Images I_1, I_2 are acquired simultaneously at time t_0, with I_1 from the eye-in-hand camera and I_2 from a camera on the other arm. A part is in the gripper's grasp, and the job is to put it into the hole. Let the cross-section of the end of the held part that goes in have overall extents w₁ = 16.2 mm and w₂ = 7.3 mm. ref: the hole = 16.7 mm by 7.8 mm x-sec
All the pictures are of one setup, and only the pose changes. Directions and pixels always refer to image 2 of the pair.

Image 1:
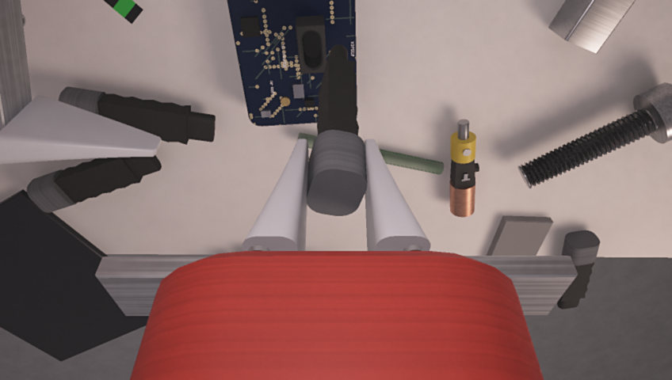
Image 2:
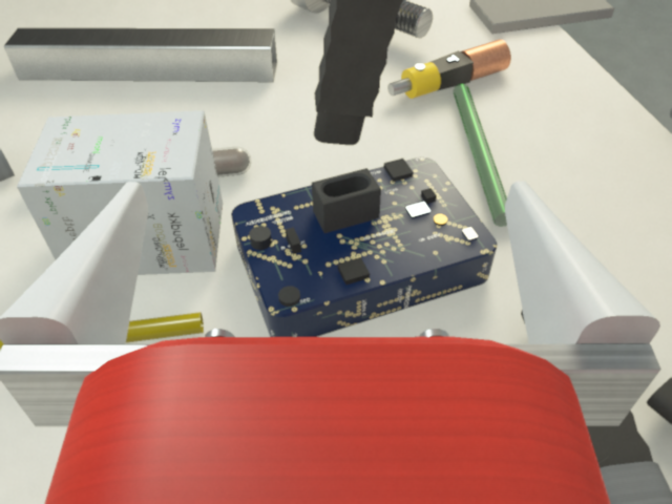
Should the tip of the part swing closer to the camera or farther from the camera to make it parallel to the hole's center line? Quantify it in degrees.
0°

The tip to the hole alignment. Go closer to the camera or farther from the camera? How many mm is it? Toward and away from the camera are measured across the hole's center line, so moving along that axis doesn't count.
9.3 mm closer

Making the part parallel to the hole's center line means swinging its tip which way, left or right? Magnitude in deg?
10° right

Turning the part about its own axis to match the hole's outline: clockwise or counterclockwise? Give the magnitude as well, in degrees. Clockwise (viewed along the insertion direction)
16° counterclockwise

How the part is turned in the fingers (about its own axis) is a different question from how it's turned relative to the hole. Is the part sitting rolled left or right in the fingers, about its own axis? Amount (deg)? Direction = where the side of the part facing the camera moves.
14° left
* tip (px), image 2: (336, 138)
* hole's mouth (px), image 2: (346, 184)
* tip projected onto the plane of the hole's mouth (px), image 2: (336, 167)
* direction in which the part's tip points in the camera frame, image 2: [-0.16, 0.67, 0.73]

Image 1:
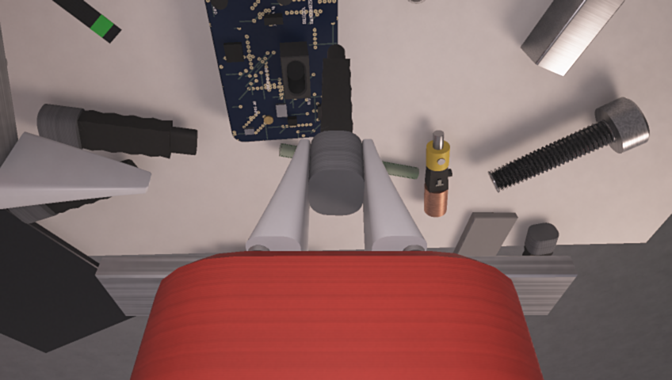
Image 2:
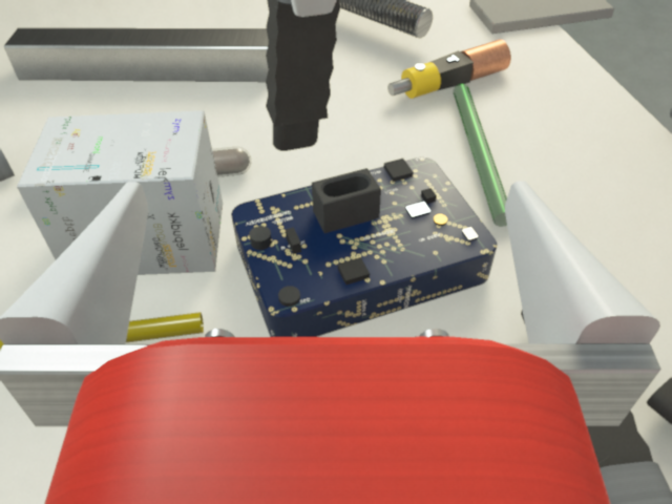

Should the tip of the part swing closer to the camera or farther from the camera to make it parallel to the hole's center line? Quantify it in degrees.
5° closer

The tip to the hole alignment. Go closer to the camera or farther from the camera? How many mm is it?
12.2 mm closer

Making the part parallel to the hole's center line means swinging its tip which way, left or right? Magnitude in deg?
6° right

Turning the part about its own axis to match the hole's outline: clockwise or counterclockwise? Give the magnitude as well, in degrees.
1° counterclockwise

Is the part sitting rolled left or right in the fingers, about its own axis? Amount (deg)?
1° left
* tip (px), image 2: (295, 142)
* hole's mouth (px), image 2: (346, 184)
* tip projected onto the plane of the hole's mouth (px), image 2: (296, 164)
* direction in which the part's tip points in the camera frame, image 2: [-0.08, 0.61, 0.79]

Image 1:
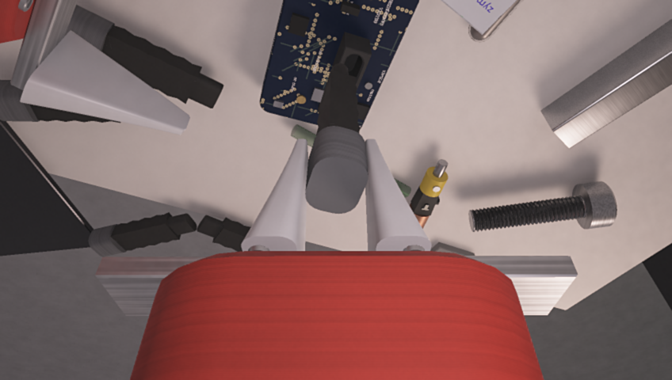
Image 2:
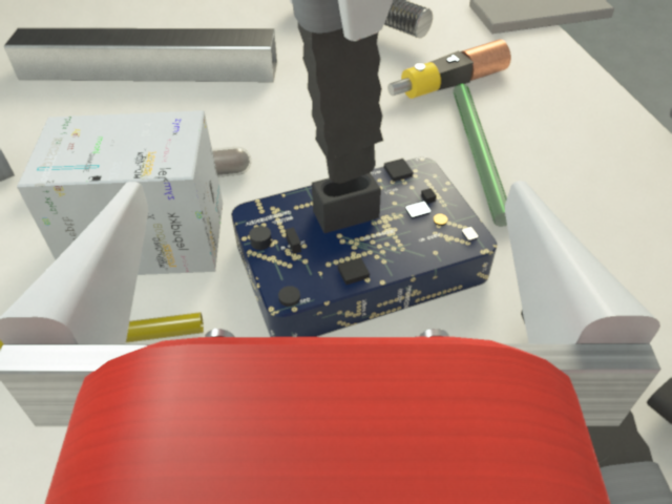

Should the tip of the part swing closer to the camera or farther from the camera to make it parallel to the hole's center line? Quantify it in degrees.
5° closer

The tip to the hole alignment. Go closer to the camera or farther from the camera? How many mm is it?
6.9 mm farther

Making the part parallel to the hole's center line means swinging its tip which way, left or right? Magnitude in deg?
4° left

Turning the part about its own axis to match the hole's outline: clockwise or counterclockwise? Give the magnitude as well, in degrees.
1° clockwise

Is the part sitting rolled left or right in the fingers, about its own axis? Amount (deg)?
17° left
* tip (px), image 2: (352, 171)
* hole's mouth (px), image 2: (346, 184)
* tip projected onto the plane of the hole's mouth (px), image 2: (351, 198)
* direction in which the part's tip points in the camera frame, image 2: [0.10, 0.60, 0.79]

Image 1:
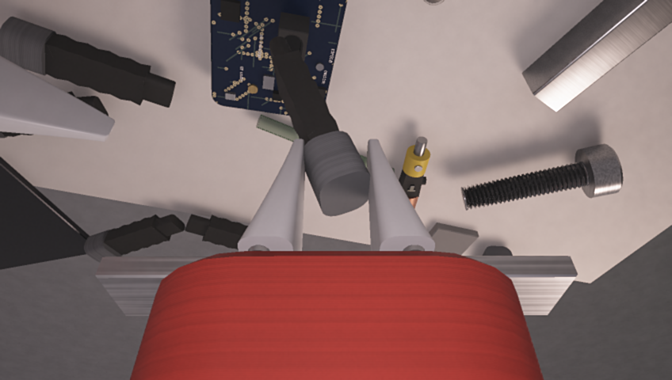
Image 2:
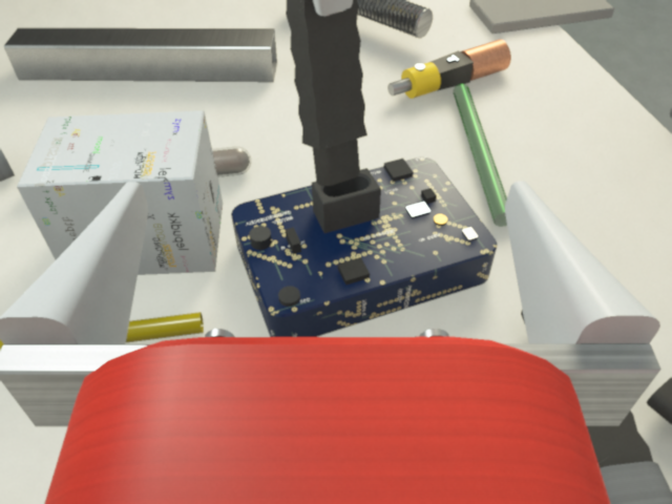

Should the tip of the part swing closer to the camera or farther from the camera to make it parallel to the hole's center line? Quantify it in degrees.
20° farther

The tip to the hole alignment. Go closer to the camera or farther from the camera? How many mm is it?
5.9 mm farther

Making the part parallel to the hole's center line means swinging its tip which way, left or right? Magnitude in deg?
5° left

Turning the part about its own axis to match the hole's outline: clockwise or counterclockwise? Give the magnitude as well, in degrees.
15° clockwise

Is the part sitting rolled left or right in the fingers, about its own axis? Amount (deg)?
2° right
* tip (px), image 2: (338, 178)
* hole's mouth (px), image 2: (346, 184)
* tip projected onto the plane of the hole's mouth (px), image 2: (338, 196)
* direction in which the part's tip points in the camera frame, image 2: [0.10, 0.88, 0.46]
